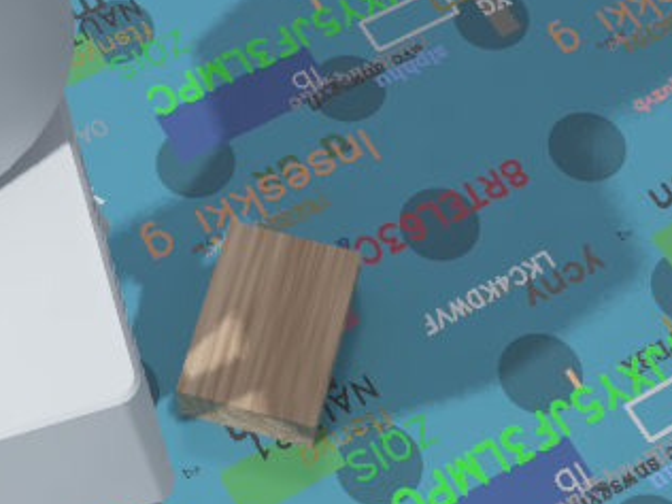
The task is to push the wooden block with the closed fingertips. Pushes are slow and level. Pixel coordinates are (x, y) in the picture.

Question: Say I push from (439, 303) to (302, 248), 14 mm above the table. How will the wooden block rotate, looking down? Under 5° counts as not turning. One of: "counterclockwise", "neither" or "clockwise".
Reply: counterclockwise
